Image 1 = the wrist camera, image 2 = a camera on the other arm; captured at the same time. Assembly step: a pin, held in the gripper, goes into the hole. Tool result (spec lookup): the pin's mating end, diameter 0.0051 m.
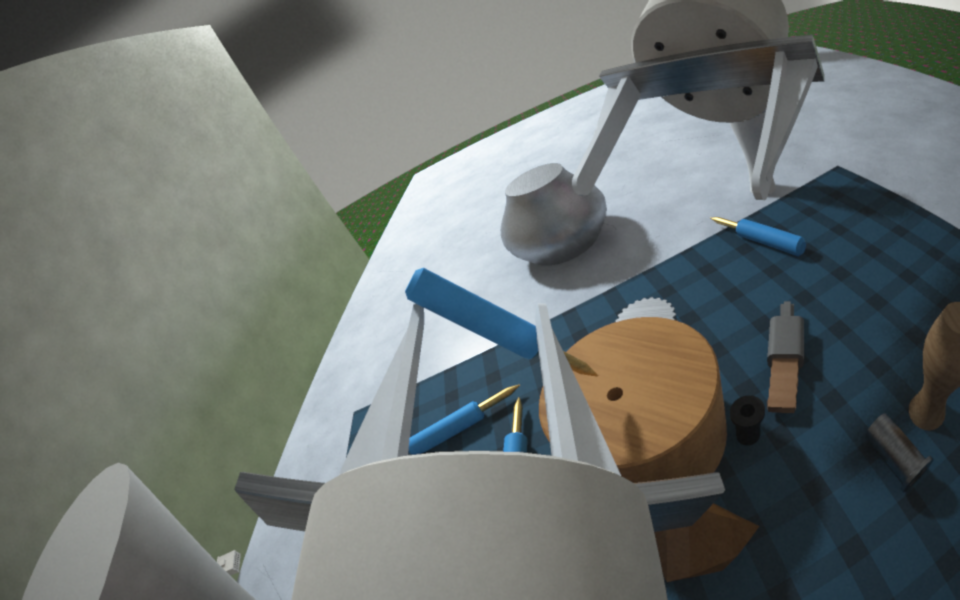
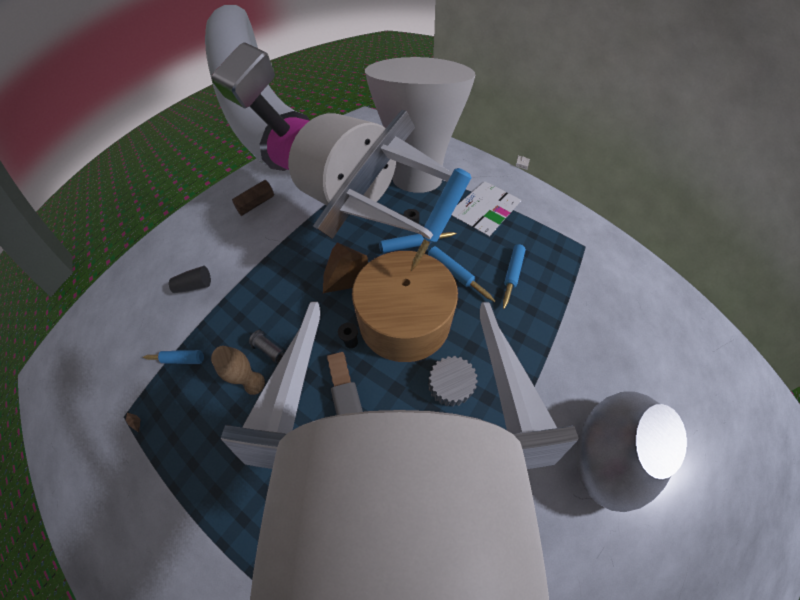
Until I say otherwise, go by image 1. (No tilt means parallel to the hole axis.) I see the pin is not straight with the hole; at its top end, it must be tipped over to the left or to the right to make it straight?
It must be tipped to the right.
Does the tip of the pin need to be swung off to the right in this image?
No.
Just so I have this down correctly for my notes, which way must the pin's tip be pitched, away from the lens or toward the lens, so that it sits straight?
Away
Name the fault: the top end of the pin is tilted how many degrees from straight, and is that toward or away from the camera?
9.7 degrees away from the camera
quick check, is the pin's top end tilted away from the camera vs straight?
yes
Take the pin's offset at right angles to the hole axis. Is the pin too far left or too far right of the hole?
left
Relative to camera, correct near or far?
Near
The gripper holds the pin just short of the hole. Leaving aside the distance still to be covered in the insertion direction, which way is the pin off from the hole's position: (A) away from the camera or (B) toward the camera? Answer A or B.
A
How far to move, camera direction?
2.2 mm toward the camera.
